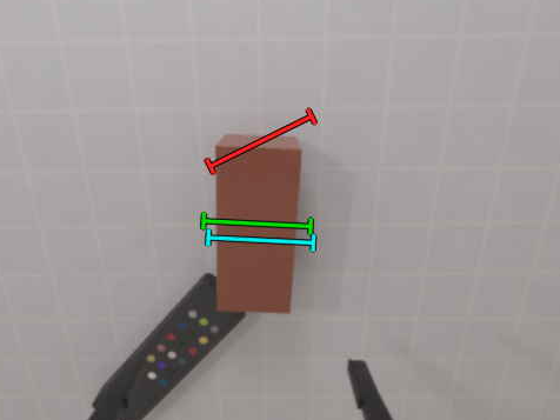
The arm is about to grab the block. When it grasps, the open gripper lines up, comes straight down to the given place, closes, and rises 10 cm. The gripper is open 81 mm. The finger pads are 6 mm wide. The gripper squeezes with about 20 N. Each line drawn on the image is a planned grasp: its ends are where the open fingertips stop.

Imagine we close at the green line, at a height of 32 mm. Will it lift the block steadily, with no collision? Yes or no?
Yes
